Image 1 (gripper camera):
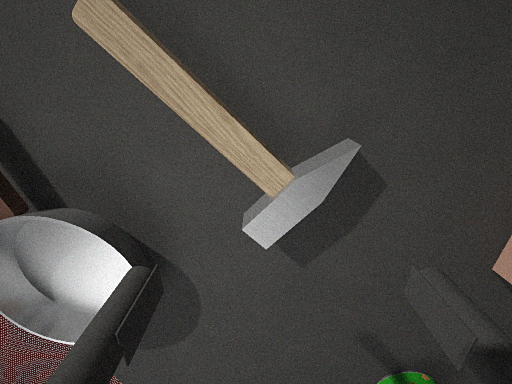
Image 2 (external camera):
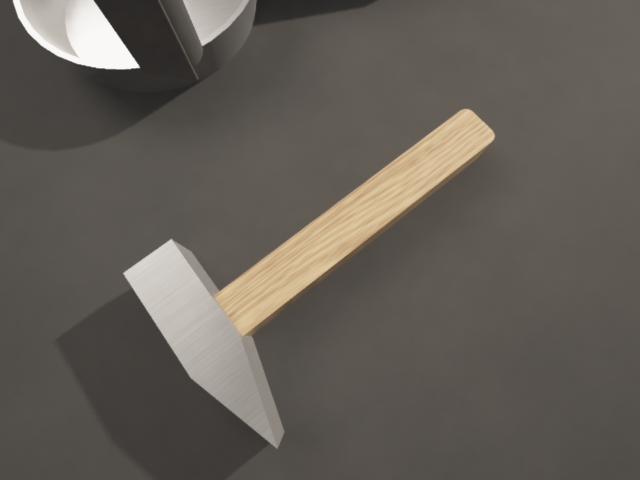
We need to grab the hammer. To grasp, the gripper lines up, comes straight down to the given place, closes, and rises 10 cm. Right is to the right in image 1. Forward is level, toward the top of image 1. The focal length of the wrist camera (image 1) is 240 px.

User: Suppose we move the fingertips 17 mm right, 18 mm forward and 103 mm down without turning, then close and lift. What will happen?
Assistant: It slips out of the fingers as they lift.

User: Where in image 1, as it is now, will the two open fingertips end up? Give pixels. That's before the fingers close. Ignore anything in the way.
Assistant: [227, 169] and [362, 169]

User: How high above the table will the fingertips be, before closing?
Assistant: 18 mm

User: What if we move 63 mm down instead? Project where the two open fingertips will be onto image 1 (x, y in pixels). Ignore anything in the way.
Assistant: [196, 211] and [355, 211]

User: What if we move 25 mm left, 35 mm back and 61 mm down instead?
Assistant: [167, 254] and [314, 255]

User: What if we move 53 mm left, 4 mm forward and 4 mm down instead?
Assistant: [47, 264] and [285, 265]
